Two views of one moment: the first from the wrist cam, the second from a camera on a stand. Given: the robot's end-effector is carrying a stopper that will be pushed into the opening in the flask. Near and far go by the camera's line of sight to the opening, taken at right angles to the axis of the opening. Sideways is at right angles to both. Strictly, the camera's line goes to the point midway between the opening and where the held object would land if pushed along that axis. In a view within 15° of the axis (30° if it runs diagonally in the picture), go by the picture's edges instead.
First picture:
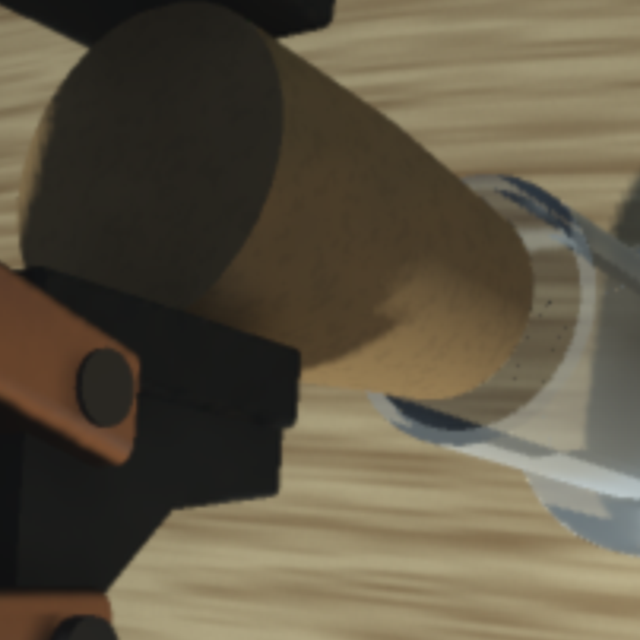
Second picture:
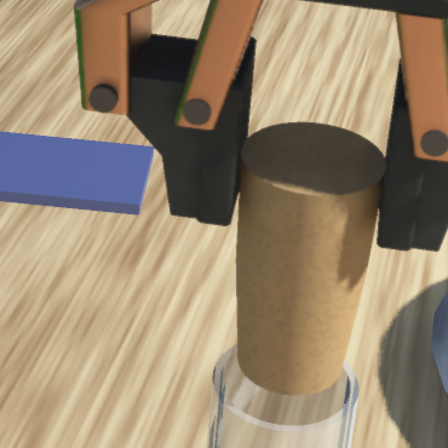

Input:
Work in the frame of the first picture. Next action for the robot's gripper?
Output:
It's lined up and straight, so slide it straight in.
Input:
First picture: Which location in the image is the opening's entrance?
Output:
(467, 307)
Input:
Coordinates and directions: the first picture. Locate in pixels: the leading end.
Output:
(441, 299)
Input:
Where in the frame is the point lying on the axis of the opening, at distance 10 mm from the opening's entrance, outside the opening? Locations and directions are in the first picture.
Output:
(414, 283)
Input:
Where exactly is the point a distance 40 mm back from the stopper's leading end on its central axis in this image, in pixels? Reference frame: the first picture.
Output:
(167, 175)
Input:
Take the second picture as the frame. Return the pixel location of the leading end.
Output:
(289, 360)
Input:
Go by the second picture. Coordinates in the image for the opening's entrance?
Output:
(285, 381)
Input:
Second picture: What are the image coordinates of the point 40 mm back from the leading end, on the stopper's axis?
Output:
(312, 172)
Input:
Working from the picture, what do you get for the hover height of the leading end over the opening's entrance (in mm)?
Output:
4.8 mm
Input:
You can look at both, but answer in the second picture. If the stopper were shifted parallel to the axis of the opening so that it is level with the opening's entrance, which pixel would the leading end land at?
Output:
(287, 381)
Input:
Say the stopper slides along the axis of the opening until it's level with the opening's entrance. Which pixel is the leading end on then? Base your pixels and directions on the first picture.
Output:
(466, 310)
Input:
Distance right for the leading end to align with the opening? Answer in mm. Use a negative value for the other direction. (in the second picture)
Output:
-0.3
